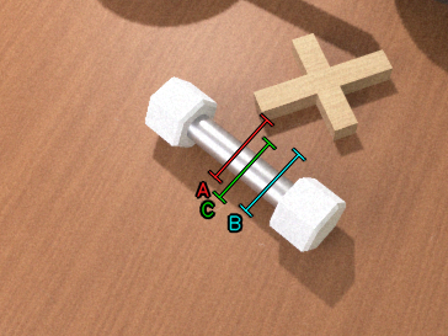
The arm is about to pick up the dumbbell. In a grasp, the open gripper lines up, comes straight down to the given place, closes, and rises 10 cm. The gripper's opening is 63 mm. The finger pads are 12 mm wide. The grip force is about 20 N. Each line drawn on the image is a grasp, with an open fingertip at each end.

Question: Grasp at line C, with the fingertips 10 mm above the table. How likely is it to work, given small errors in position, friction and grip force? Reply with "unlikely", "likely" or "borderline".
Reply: likely
